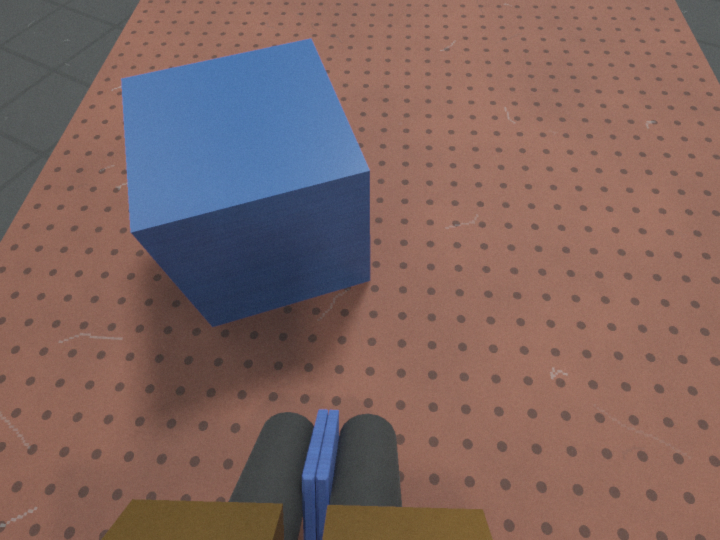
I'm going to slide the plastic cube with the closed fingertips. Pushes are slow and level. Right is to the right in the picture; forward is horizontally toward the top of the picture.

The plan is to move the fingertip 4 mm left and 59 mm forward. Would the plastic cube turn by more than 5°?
Yes.
